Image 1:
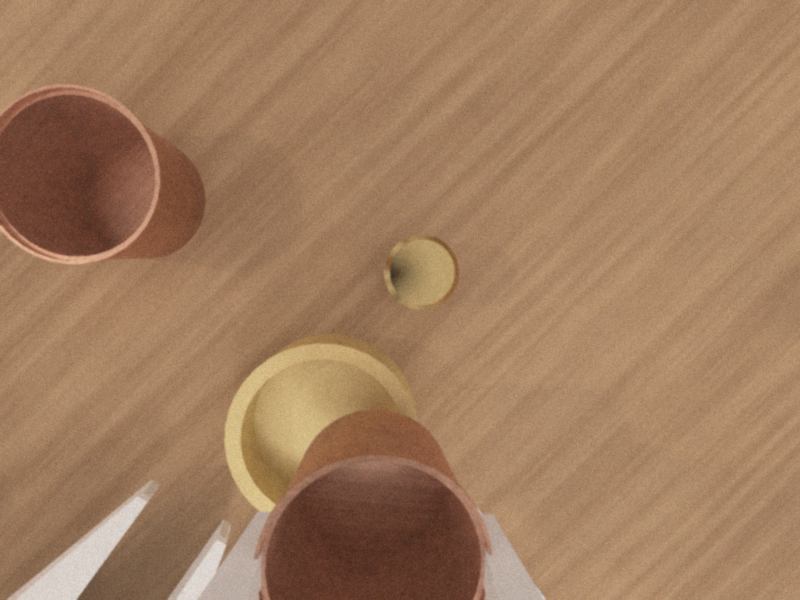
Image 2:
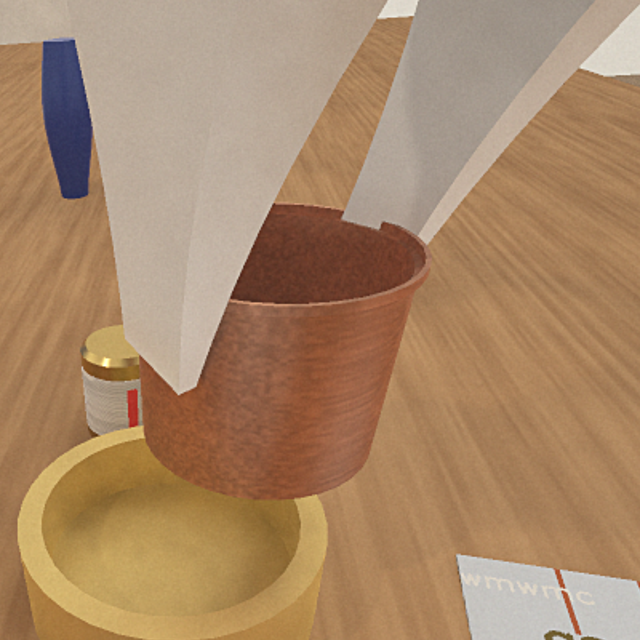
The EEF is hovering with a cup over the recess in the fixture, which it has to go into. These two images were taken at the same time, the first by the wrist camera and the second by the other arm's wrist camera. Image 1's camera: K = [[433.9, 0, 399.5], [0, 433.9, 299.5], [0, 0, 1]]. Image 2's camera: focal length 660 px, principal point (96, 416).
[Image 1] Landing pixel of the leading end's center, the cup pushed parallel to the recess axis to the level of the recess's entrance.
(375, 458)

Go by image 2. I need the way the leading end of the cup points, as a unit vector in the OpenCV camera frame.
[0.05, 0.83, 0.56]

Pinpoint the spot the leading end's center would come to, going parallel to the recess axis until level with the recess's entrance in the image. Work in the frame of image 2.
(248, 491)

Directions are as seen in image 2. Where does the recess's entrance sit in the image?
(168, 512)

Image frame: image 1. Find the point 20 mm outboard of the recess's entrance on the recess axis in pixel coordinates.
(314, 461)

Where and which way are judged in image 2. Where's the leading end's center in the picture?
(253, 427)

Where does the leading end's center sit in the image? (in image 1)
(374, 483)

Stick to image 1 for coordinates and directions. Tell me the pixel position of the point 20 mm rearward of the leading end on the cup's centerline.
(374, 515)

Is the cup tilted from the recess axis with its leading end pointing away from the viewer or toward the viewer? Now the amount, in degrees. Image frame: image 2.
1 degree toward

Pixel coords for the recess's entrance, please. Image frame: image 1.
(322, 439)

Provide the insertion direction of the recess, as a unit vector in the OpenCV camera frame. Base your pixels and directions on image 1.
[-0.04, -0.06, 1.00]

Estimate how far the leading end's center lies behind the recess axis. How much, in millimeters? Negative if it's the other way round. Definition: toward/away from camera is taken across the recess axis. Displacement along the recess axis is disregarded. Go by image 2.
10

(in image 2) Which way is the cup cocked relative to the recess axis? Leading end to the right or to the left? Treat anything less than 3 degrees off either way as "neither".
neither

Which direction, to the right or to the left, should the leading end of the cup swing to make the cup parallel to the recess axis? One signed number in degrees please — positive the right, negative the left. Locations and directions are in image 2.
1

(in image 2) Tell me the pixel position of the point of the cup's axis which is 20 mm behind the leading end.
(260, 354)

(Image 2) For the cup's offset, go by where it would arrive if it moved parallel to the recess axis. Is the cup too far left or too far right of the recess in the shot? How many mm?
Right, 20 mm

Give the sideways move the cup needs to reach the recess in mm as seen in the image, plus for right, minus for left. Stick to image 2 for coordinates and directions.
-20 mm

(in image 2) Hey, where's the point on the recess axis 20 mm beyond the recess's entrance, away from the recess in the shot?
(167, 449)

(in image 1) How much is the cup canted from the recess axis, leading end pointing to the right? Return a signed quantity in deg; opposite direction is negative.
-2

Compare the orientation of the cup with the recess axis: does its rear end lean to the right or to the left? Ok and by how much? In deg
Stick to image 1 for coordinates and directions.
2 degrees right
